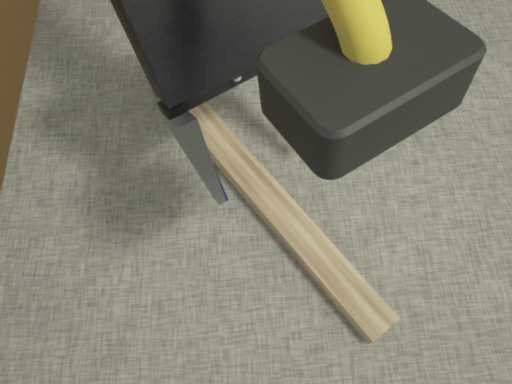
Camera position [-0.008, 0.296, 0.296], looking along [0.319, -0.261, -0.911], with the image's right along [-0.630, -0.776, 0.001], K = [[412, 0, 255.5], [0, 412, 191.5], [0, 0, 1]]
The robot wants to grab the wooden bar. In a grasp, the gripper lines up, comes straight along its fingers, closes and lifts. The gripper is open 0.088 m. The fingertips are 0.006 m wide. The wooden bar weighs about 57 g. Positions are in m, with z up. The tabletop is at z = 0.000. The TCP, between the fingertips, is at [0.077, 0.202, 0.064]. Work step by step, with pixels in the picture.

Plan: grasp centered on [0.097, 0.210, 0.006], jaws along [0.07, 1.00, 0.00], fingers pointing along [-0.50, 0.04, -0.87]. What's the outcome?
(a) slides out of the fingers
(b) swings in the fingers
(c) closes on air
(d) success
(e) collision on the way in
Open fingertips: [208, 217] and [300, 158]
Their height above the table: 0.006 m
Way in: clear.
The fingers overlap it by 0.012 m from their tips.
Width at the pads: 0.024 m
Once gripped, the pads press on it head-on.
Weight: about 57 g
Center of mass: [257, 186]
The pads can hold that.
Answer: d
